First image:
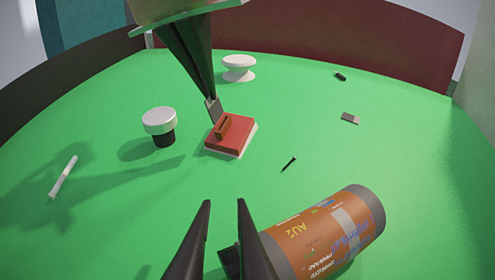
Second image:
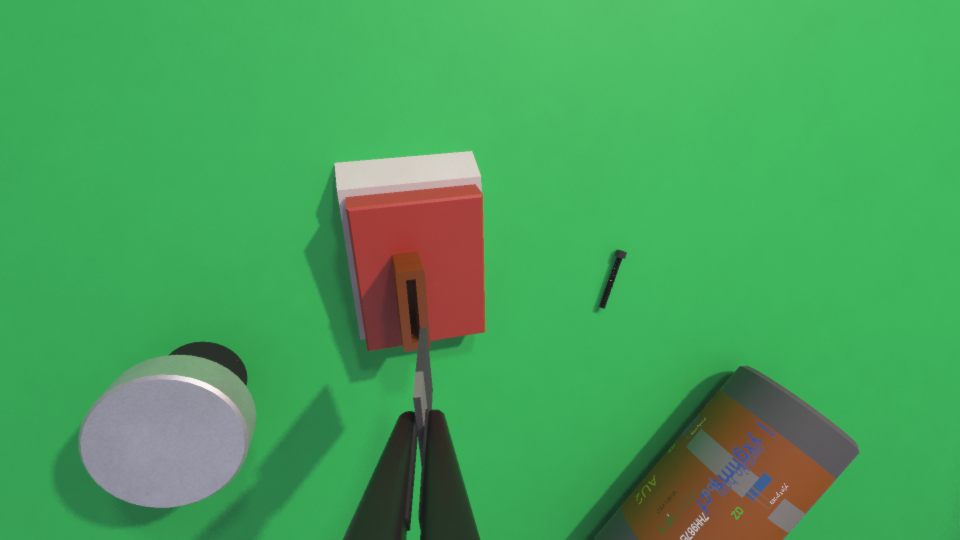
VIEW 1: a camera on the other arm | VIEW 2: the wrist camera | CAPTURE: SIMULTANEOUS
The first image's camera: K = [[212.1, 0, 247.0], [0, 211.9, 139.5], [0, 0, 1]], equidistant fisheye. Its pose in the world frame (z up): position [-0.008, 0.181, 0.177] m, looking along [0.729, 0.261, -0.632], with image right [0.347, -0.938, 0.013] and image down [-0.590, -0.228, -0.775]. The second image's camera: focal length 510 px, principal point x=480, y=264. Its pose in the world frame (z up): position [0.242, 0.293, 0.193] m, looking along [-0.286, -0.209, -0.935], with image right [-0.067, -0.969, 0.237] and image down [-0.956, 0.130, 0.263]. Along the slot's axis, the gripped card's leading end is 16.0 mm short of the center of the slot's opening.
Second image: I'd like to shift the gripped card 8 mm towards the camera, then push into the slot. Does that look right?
Not yet. Tilt the gripped card's tail end 11° right and 3° away from the camera, pivoting on its leading end. Then make that move, and guide it straight in.
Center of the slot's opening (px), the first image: x=222, y=123
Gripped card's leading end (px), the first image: x=218, y=118
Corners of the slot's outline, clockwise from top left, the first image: x=225, y=116, x=228, y=116, x=219, y=130, x=217, y=130
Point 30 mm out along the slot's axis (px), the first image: x=219, y=104
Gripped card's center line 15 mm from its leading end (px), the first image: x=214, y=107
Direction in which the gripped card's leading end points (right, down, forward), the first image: [0.23, 0.70, 0.68]
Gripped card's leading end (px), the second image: x=426, y=359
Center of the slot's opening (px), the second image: x=413, y=312
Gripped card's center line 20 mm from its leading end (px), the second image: x=423, y=401
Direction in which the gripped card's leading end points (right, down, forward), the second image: [-0.05, -0.43, 0.90]
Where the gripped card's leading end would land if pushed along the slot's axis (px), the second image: x=419, y=331
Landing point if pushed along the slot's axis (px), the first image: x=220, y=128
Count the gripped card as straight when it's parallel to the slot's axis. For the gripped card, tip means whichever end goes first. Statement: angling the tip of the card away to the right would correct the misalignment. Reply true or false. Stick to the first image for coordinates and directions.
false
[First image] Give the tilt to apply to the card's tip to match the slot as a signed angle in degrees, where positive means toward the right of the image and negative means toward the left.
-8°
